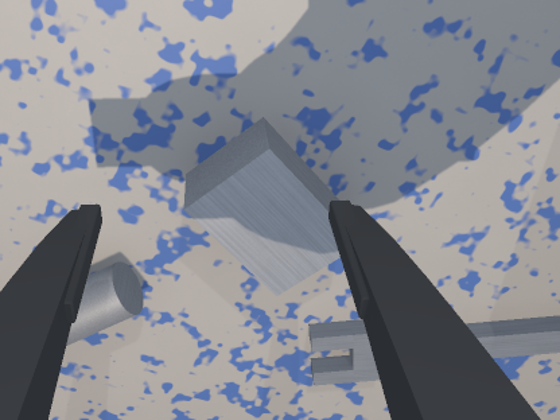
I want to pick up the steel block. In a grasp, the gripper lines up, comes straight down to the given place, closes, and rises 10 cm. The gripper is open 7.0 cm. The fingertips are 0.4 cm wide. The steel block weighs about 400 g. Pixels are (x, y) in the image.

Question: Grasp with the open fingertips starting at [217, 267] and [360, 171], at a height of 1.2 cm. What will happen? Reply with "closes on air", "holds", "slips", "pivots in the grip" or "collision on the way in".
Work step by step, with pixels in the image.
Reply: Way in: clear.
The fingers overlap it by 1.2 cm from their tips.
Width at the pads: 3.8 cm
Once gripped, the pads press on it head-on.
Weight: about 400 g
Center of mass: [270, 208], 0.9 cm horizontally from the middle of where it's gripped
The pads can hold that.
Answer: holds
